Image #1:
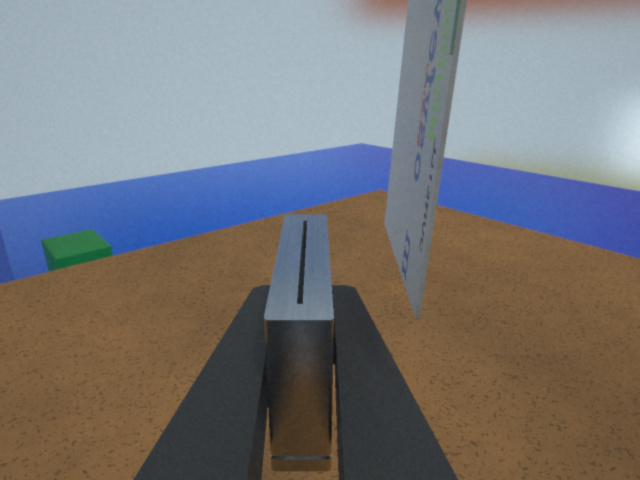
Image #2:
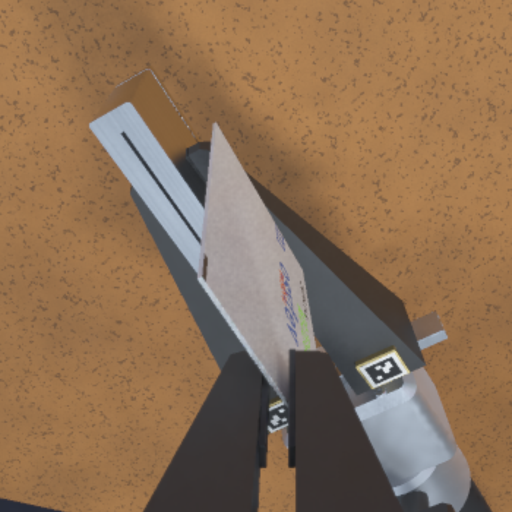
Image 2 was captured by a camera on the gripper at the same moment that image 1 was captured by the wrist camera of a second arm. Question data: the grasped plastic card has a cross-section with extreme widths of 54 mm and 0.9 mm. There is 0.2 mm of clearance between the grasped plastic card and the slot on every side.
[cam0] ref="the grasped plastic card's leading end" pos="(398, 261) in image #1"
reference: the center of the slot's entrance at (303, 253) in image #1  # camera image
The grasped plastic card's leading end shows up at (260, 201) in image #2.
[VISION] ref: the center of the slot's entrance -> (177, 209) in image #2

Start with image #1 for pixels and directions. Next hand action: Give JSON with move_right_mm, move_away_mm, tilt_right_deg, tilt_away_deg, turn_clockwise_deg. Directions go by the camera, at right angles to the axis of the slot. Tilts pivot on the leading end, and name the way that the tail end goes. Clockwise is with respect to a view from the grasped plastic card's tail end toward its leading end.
{"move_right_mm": -24.2, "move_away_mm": 7.5, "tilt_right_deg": -3, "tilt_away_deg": 0, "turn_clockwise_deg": -2}
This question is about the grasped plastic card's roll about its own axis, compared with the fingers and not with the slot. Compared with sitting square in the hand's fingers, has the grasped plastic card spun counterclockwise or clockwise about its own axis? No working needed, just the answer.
Counterclockwise
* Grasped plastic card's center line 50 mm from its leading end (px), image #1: (425, 37)
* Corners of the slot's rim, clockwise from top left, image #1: (303, 221), (307, 221), (302, 301), (296, 301)
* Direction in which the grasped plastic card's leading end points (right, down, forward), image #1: [-0.04, 0.93, 0.37]
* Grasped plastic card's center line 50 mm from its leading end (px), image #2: (267, 288)
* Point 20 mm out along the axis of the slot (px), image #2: (168, 240)
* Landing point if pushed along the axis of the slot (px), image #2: (260, 198)
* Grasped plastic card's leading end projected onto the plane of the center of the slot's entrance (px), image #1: (397, 268)
